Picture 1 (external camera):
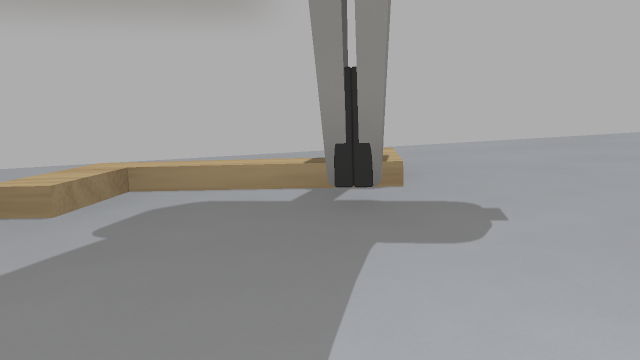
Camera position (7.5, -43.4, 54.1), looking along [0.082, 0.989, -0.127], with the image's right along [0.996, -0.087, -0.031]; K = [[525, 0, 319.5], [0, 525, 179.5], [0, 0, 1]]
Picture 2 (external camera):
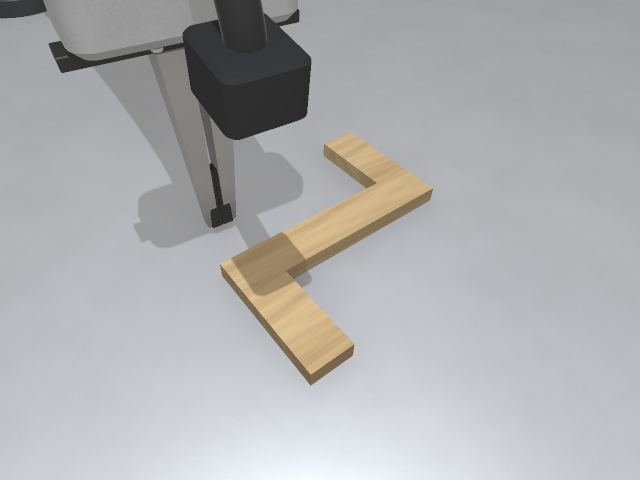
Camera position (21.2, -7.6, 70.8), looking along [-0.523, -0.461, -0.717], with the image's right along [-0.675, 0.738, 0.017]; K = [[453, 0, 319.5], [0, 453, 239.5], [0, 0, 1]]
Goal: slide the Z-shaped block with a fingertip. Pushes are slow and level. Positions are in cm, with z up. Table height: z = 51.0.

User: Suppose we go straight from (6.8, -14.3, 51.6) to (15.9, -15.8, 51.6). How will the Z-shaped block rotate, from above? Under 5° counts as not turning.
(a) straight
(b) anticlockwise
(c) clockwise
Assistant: c
